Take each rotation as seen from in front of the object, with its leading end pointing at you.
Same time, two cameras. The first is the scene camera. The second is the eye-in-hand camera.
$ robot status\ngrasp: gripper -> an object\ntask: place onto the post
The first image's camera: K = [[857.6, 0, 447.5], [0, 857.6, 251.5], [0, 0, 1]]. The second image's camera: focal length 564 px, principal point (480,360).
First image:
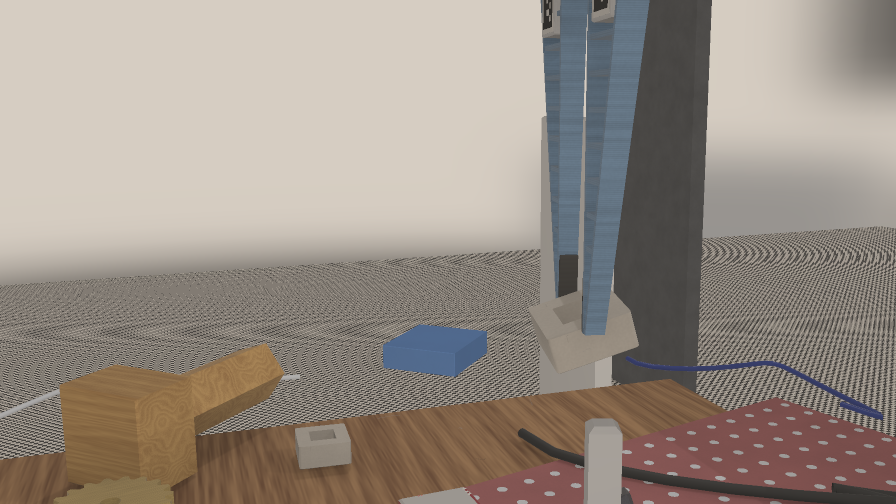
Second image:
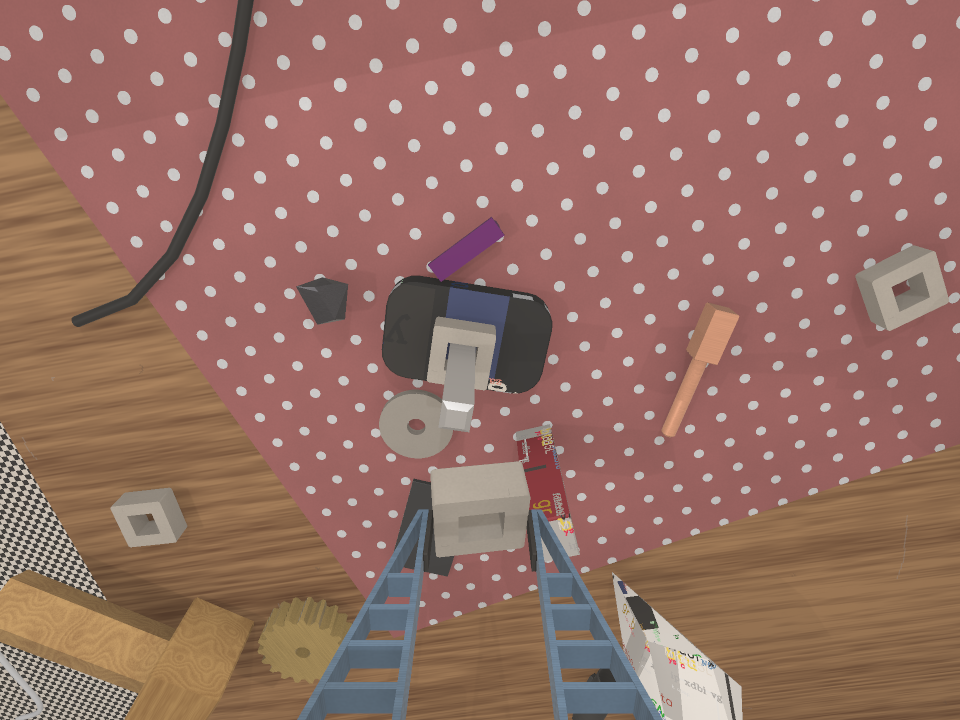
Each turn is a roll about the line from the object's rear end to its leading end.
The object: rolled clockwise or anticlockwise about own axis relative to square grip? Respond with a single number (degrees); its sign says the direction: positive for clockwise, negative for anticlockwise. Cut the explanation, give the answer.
-1

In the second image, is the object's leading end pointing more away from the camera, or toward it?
Away
